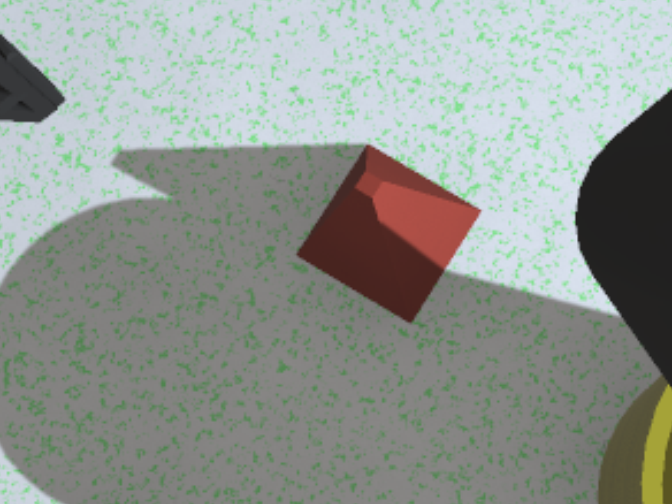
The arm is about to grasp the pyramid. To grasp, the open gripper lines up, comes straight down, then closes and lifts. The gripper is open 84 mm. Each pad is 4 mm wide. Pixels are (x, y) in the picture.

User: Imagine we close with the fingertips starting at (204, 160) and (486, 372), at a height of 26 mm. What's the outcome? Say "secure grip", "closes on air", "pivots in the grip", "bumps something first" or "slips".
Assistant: closes on air
